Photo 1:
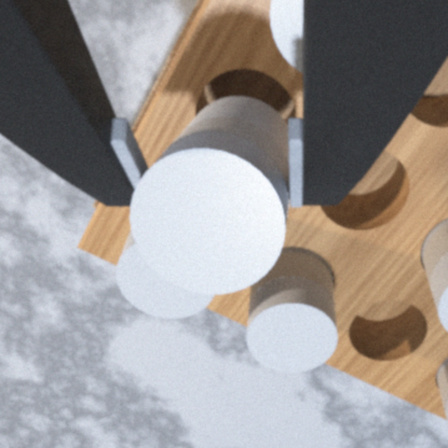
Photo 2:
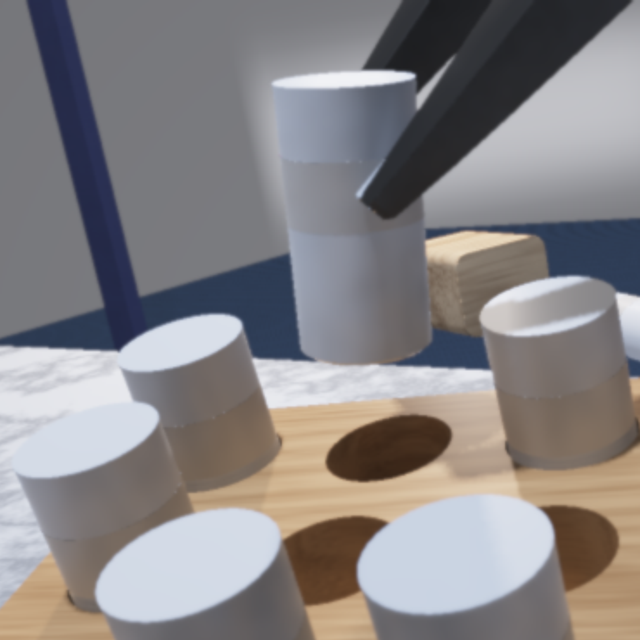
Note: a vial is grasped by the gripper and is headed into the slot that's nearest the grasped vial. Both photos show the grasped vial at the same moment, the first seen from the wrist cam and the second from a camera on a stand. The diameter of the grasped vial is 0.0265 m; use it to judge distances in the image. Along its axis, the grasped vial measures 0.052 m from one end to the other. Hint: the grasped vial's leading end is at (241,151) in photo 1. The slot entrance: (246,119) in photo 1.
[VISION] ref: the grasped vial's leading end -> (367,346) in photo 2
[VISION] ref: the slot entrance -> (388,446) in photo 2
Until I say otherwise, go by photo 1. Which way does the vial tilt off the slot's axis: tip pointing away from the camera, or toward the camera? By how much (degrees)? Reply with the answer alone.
10° away
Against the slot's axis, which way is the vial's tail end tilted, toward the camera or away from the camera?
Toward
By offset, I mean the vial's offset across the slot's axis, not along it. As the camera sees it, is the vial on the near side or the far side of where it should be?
the near side
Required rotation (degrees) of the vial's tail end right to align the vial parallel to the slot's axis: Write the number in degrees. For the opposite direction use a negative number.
4
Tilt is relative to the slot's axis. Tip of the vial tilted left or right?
Right
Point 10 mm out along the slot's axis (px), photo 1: (244,134)
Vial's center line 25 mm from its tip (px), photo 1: (228,180)
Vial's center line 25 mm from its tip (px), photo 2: (356,224)
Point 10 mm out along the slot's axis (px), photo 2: (377,405)
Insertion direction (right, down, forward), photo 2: [0.19, 0.87, 0.46]
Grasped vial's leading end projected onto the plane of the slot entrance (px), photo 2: (393,445)
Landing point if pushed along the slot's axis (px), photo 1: (246,115)
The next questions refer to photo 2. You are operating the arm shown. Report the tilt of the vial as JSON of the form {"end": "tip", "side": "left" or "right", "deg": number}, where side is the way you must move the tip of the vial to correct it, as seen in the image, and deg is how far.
{"end": "tip", "side": "right", "deg": 10}
